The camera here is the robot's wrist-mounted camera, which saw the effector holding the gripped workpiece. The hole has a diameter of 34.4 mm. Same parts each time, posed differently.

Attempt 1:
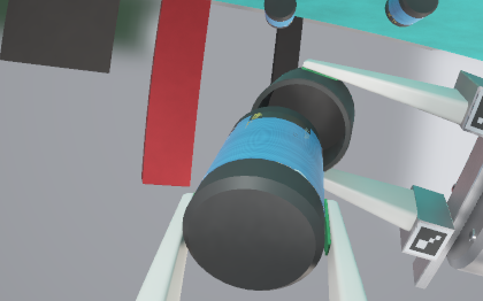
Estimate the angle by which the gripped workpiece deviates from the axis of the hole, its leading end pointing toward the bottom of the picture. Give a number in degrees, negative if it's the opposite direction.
-1

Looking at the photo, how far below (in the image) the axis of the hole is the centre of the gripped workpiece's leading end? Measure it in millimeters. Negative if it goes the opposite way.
4.2

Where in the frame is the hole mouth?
(298, 129)

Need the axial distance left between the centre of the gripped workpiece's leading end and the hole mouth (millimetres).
10.4 mm

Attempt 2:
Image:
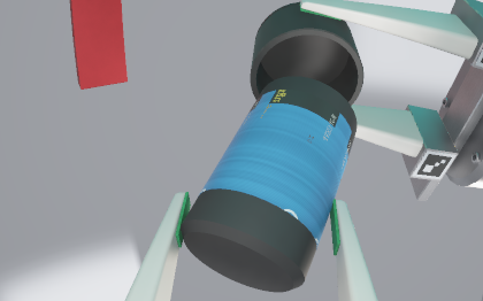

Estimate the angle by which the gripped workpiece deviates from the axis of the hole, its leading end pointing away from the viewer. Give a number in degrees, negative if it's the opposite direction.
-6

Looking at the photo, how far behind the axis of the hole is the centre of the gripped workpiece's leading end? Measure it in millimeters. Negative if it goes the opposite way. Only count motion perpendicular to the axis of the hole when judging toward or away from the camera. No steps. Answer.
5.4

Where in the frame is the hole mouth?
(307, 81)

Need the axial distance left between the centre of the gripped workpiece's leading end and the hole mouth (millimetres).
10.6 mm

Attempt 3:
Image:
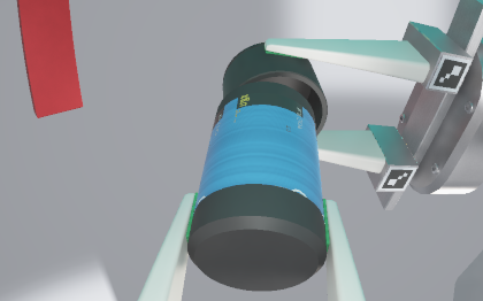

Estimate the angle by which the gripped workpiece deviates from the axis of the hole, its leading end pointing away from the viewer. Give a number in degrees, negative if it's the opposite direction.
0

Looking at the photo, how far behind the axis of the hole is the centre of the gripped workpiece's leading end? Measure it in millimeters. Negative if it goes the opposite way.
-7.2

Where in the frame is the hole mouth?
(276, 117)

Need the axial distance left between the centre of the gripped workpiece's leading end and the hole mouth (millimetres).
9.6 mm

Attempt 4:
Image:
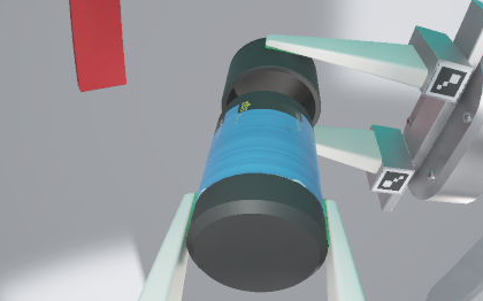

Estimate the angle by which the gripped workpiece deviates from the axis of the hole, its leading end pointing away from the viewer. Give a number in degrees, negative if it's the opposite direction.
8

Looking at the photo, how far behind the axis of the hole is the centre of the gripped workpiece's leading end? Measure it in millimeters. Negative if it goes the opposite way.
-4.1

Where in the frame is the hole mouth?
(270, 109)

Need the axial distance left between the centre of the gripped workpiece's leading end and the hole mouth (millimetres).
17.9 mm

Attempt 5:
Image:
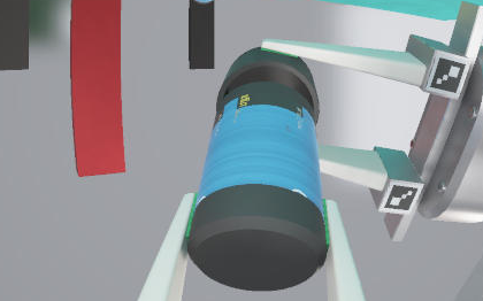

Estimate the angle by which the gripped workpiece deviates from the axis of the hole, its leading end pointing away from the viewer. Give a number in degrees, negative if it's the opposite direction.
-14

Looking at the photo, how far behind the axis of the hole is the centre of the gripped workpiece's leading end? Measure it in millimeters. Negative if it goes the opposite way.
-2.5

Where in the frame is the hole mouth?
(267, 110)

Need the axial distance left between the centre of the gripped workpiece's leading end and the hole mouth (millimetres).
14.1 mm

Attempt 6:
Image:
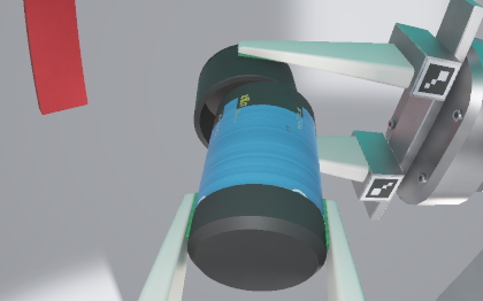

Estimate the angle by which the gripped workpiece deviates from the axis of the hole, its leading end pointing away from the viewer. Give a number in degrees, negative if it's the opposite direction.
-1

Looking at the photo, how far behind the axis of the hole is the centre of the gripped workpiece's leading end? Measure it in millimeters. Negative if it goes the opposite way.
-4.2

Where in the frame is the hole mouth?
(248, 122)

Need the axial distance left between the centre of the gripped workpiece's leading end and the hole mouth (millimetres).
4.7 mm

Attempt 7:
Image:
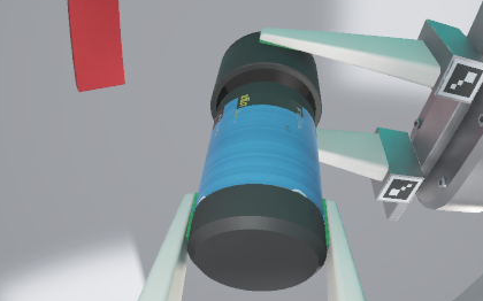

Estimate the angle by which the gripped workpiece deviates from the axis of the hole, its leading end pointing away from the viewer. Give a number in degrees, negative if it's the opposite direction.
0

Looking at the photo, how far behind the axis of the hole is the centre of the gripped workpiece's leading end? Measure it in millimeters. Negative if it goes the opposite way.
0.0

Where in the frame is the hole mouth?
(265, 111)

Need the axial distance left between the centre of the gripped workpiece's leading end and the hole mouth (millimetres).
4.5 mm

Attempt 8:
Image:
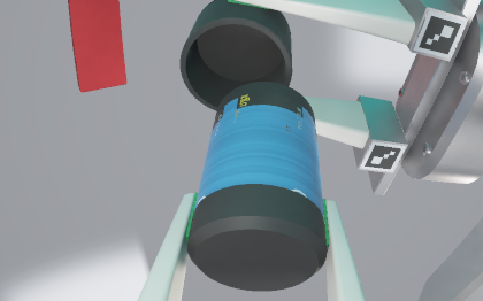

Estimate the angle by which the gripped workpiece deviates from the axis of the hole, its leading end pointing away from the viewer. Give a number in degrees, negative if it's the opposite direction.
0

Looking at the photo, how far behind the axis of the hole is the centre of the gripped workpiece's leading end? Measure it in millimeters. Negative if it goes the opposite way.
11.4

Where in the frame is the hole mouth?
(235, 70)

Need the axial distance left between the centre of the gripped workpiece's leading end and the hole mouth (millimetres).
9.9 mm
